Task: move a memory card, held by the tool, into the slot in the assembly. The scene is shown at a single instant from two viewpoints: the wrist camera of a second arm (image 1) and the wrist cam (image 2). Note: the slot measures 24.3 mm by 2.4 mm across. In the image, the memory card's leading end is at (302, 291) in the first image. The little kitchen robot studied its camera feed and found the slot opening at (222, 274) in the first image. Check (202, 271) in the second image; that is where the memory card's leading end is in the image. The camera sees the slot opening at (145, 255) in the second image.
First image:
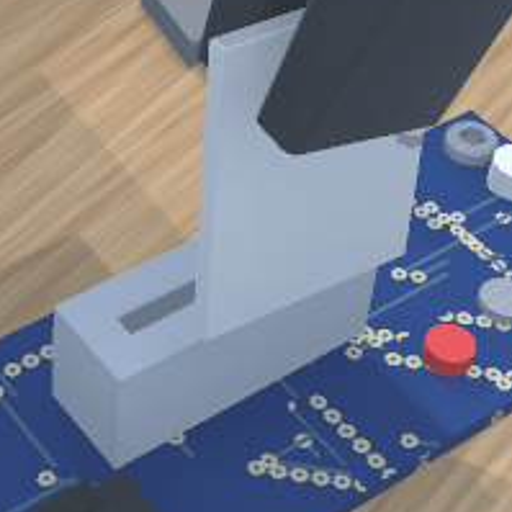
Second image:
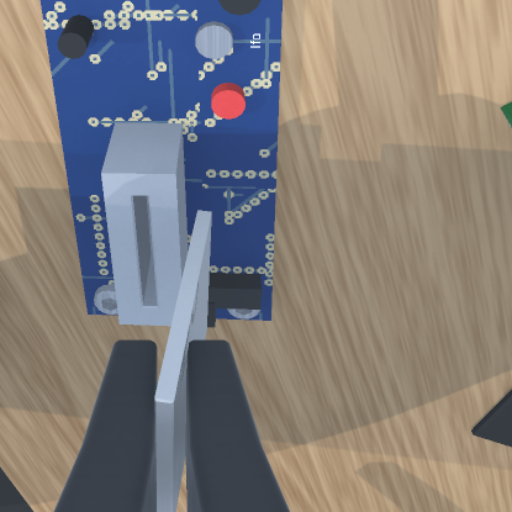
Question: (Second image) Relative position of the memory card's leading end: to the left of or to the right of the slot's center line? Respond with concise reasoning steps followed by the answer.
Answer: Leading end at (202, 271), slot at (145, 255)
Gap along the axis ≈ 5.1 mm
Pushed straight in, it lands at (204, 248)
Its miss has a component of 57.6 px to the right
Scale that way ≈ 6.16 px/mm
Offset = 57.6 / 6.16 = 9.4 mm
So: right

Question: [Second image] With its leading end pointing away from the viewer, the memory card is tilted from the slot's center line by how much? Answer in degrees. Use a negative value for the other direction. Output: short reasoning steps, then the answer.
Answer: If it were straight, the memory card would be seen about 46° from end-on
It's seen about 44° from end-on
Its tail end leans 46 - 44 = 2° toward the viewer, so its leading end points away from the viewer
So: 2

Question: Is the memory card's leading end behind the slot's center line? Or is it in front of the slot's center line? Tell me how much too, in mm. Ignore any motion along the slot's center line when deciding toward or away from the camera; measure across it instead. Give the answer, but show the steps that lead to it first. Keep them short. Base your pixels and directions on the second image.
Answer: The second image: leading end at (202, 271), slot at (145, 255)
The first image: leading end at (302, 291), slot at (222, 274)
Let g be the gap along the axis, d the offset away from the second image's camera, and s the offset to the right in the second image
s ≈ 9.3 mm
In the second image it looks 1.1 mm out along the axis: 0.71 g + 0.7 d - 0.04 s = 1.1
In the first image it looks -0.8 mm out along the axis: 0.69 g - 0.41 d - 0.59 s = -0.8
Solving: g = 5.0 mm, d = -3.0 mm
So: 3.0 mm in front

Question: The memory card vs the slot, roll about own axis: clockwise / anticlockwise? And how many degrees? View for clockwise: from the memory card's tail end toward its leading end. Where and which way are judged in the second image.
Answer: 3 degrees clockwise

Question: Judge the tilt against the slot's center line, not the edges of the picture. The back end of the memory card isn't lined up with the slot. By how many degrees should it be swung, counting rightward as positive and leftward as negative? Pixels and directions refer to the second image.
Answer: +6°

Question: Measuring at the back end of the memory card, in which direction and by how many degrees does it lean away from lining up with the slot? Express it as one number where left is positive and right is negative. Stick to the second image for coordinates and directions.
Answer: +6°

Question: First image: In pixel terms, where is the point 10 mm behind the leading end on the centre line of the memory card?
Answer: (311, 210)

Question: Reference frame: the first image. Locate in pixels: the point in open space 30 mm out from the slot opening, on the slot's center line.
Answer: (248, 41)

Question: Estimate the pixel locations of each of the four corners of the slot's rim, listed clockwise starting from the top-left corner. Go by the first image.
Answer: (117, 316), (306, 221), (321, 235), (131, 331)

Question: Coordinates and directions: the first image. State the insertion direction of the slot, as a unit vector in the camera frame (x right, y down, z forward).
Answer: [-0.05, 0.73, 0.68]

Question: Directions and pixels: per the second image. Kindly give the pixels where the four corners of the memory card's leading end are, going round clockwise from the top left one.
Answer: (197, 209), (212, 210), (207, 328), (194, 326)

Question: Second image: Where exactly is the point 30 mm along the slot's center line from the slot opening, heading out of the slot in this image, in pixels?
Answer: (117, 428)

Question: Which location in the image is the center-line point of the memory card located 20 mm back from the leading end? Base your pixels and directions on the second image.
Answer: (181, 381)

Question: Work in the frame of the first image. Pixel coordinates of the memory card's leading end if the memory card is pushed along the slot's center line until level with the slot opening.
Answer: (296, 326)
